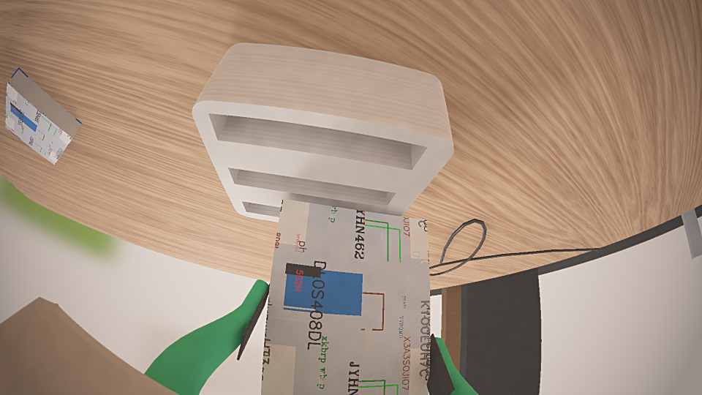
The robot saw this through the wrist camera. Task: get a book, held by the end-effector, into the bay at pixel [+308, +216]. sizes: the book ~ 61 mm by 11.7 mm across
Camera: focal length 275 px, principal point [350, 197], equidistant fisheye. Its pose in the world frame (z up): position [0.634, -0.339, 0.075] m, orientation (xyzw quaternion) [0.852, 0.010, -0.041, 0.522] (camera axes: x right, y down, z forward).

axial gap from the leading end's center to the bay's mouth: 2.5 mm
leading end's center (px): [355, 215]
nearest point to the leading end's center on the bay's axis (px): [307, 221]
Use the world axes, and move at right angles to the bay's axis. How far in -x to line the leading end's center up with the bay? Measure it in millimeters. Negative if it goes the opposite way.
22.2
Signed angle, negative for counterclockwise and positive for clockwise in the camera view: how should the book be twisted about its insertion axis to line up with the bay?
-5°
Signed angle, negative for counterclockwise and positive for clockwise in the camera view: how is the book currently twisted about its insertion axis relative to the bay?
5°
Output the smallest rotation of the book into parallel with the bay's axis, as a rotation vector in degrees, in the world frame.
[0, -2, 0]
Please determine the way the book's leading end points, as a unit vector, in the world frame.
[-0.03, 0.01, -1.00]
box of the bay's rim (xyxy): [241, 201, 376, 230]
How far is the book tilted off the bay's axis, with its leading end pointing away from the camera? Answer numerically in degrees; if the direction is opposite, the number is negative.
0
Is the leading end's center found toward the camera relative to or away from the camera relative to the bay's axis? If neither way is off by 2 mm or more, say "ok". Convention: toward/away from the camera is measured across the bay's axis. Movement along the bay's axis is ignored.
toward
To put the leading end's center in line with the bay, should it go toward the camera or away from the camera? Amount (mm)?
13.9 mm away
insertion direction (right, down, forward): [0.08, -0.89, 0.45]
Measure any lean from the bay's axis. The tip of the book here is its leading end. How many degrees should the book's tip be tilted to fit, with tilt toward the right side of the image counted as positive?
2°
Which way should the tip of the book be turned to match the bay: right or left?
Right
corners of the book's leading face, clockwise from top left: [282, 198], [426, 220], [414, 228], [281, 210]
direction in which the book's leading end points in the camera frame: [0.05, -0.89, 0.45]
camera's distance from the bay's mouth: 12.8 cm
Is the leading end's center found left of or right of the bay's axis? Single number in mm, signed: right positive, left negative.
20.5
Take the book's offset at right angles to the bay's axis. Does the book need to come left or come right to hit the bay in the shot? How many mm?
Left, 20.5 mm
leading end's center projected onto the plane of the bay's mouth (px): [355, 210]
